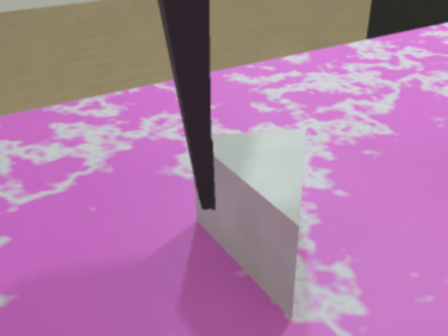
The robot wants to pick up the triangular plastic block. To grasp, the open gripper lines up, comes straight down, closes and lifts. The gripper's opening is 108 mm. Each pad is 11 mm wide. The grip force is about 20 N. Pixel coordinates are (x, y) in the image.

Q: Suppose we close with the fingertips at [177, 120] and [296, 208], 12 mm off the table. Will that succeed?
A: No.
